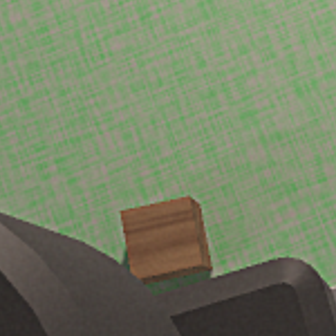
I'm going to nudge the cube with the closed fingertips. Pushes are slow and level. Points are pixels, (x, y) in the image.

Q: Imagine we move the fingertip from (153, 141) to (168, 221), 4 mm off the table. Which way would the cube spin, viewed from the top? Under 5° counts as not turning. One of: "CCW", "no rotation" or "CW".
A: no rotation
